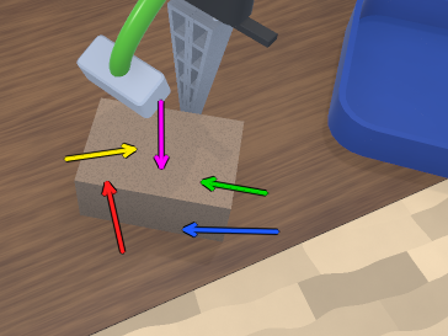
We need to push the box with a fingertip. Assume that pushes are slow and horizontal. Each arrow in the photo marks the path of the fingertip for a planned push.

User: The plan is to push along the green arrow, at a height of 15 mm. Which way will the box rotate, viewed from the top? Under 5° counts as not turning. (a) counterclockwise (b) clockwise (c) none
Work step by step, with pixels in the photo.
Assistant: The push goes from (265, 193) to (203, 182).
In the photo, it goes mostly left.
The center of mass is at (160, 168). Projected to the push's height, it's at (160, 175).
The push's line passes through the center of mass.
Pushing left, through the center of mass, slides it with almost no turn.
Answer: c
